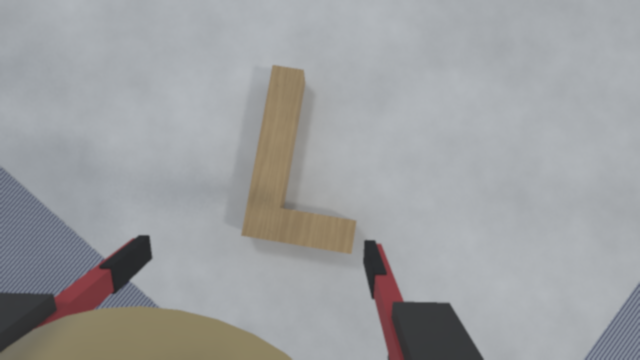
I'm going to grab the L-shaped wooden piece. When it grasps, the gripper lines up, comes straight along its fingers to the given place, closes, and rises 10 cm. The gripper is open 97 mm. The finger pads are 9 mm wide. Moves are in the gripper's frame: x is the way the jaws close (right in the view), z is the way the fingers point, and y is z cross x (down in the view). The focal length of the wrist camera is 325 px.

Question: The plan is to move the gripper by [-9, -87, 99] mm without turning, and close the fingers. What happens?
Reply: The fingers miss it, and close on air.

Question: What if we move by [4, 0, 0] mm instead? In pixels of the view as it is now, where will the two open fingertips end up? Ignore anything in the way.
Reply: [159, 247] and [371, 251]

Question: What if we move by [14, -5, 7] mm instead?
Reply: [187, 231] and [391, 235]
